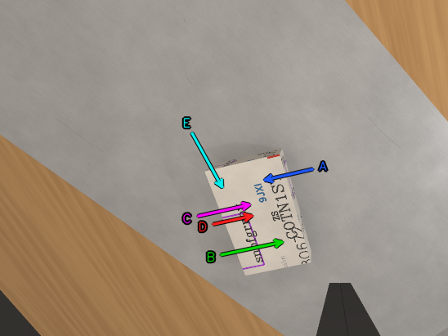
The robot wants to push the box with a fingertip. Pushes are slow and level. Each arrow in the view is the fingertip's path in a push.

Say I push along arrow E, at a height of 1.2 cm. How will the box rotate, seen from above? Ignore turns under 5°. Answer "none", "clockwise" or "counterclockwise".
counterclockwise
